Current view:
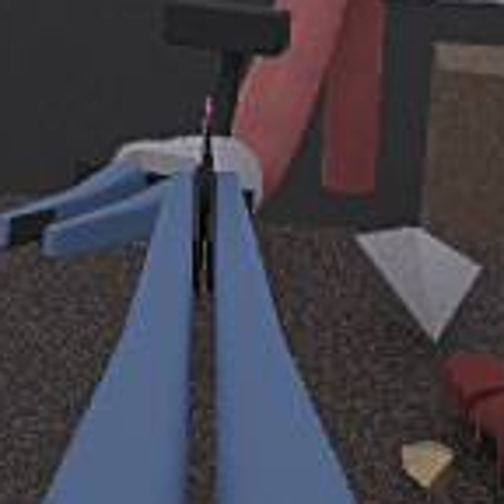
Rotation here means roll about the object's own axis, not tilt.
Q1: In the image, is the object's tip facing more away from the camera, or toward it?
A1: Away

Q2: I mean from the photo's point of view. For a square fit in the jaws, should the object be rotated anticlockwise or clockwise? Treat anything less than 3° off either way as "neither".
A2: Anticlockwise

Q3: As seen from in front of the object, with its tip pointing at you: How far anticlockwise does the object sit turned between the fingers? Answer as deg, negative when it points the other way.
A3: 7

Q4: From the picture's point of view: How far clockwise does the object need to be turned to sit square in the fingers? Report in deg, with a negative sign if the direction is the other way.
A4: -7

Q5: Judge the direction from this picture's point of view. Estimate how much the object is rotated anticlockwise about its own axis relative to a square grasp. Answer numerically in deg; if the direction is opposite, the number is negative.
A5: -7
